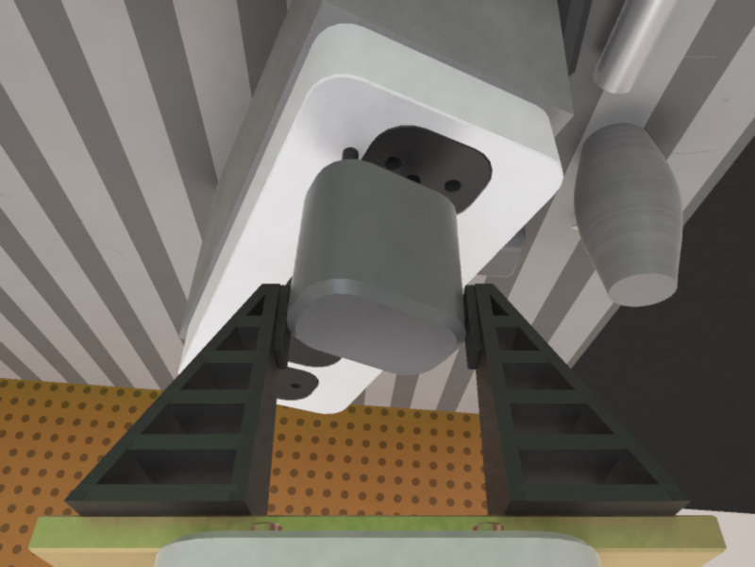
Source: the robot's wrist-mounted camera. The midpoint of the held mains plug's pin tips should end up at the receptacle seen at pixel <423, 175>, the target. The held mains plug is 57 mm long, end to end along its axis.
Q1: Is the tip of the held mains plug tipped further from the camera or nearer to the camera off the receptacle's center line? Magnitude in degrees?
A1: further, 3 degrees

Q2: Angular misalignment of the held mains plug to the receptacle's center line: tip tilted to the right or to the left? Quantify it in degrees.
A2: right, 1 degree

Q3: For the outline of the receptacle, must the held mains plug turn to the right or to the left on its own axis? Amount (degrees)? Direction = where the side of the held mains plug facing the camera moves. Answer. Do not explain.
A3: left, 2 degrees

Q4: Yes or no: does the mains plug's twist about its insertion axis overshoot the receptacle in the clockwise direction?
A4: Yes

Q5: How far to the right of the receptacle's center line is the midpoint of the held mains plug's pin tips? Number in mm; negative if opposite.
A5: -11

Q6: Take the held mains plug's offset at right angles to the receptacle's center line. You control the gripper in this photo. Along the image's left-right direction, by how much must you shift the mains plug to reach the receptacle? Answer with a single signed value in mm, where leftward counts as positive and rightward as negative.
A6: -11 mm

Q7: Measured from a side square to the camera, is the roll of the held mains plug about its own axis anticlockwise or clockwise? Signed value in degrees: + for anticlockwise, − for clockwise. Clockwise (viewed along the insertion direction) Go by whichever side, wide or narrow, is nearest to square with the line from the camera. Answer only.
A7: -27

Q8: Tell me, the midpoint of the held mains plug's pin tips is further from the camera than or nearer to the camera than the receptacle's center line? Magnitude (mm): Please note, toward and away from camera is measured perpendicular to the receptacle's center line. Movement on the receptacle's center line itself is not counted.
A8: nearer, 6 mm

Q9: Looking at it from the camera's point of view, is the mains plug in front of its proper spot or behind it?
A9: front

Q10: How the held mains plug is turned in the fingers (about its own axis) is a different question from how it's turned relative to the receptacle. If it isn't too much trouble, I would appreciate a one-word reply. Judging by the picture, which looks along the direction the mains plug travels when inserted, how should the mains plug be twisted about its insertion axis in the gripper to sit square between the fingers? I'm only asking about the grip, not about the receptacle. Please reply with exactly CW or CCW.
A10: CCW

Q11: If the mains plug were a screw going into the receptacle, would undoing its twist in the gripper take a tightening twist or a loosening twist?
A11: It would take a loosening twist of 28 degrees.
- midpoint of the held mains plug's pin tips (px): (382, 166)
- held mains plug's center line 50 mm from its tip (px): (377, 311)
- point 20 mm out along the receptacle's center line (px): (426, 228)
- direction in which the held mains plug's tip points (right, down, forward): [0.03, -0.76, 0.65]
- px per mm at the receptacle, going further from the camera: 2.7
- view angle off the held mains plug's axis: 39 degrees
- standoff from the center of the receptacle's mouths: 2 mm
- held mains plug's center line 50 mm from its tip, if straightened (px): (382, 317)
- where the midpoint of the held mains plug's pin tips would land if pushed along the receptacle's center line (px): (382, 160)
